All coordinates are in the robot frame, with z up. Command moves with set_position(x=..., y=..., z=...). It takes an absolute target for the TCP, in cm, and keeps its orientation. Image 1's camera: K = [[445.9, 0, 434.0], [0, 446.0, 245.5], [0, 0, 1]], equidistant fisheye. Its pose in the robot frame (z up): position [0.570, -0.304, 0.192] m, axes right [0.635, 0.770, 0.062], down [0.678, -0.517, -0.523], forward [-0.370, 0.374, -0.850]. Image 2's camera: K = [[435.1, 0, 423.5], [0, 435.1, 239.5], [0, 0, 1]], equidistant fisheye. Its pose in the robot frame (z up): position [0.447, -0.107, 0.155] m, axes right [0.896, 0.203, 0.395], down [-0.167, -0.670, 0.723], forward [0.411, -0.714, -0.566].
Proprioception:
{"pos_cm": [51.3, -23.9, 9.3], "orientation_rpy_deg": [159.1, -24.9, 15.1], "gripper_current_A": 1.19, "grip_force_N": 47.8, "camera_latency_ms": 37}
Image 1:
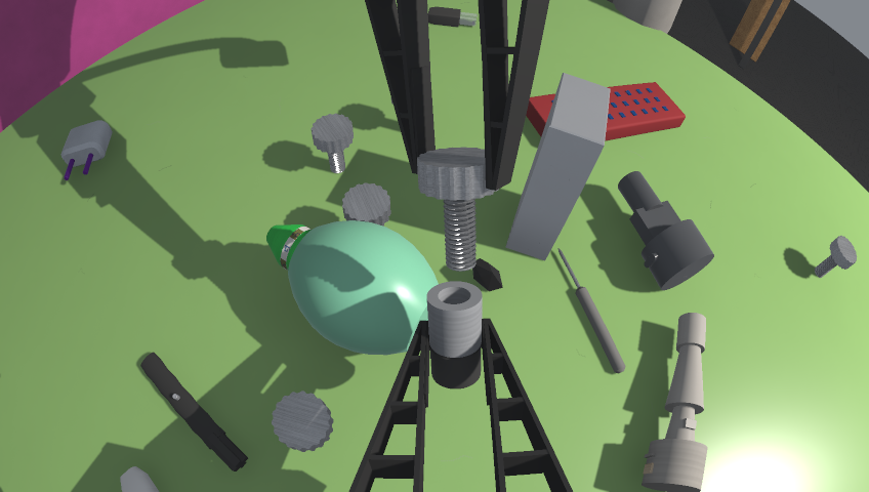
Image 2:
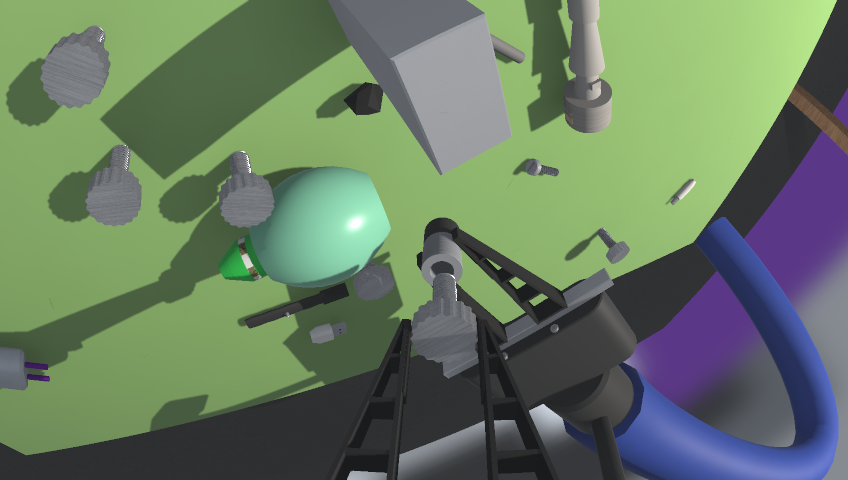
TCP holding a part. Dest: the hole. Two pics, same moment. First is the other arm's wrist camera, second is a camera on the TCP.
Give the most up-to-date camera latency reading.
37 ms
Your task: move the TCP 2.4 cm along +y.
set_position(x=51.3, y=-21.5, z=9.3)
